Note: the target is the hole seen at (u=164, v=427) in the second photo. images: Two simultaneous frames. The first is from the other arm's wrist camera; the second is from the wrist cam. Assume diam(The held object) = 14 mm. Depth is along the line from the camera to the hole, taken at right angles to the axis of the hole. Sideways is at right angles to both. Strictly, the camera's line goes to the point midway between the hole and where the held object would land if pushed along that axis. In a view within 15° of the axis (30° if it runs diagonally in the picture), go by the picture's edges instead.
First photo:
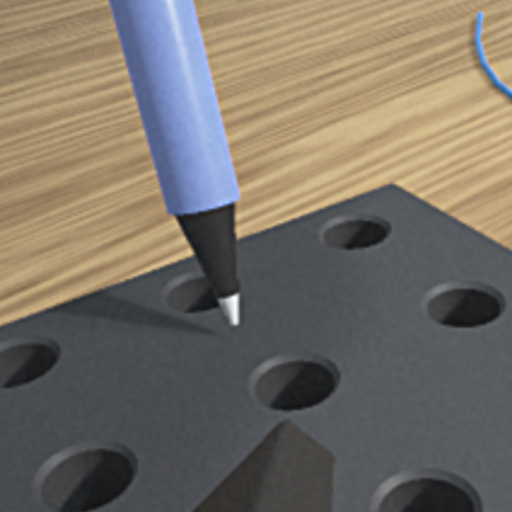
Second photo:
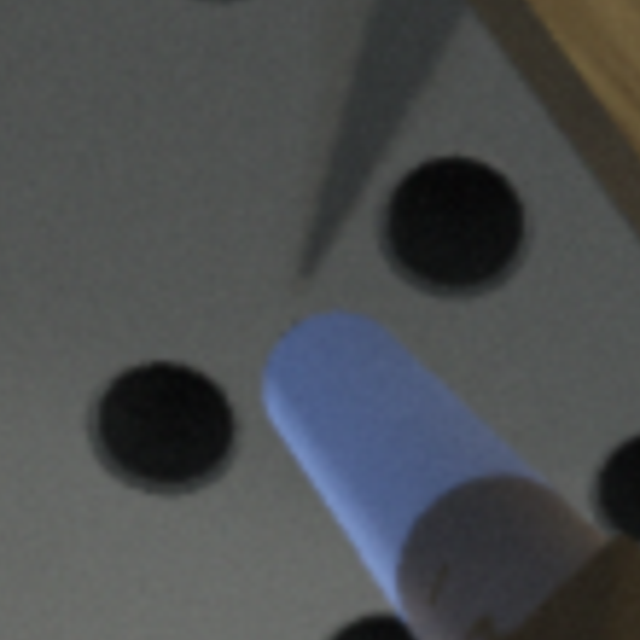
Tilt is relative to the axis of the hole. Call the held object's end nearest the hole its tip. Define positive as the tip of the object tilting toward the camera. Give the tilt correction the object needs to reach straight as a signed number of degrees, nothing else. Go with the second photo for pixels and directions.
13

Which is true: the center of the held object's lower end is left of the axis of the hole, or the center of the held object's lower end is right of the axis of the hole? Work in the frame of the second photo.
Right

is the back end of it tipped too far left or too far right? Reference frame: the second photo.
right

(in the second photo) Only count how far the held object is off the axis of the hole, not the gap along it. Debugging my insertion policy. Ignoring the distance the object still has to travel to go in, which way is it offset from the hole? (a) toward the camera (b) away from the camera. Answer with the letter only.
a

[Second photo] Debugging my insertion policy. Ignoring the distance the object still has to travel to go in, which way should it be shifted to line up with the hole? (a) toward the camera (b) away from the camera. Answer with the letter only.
b
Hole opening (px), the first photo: (294, 380)
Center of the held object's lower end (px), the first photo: (234, 323)
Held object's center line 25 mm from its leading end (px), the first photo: (202, 198)
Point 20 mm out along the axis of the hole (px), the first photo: (280, 289)
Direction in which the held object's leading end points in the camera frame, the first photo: [0.19, 0.91, 0.37]
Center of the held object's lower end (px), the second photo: (290, 328)
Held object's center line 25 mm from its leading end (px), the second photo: (338, 385)
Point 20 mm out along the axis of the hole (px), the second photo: (133, 508)
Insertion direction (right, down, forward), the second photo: [-0.09, -0.38, 0.92]
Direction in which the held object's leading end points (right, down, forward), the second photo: [-0.36, -0.23, 0.90]
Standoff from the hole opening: 3.0 mm
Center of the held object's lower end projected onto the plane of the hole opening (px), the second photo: (293, 318)
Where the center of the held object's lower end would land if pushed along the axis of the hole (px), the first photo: (237, 336)

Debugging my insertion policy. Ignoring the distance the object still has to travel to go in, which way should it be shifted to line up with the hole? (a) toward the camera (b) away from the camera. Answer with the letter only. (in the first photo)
a

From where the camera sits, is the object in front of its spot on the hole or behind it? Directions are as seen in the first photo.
behind

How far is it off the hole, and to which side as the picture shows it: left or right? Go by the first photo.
9.4 mm to the left
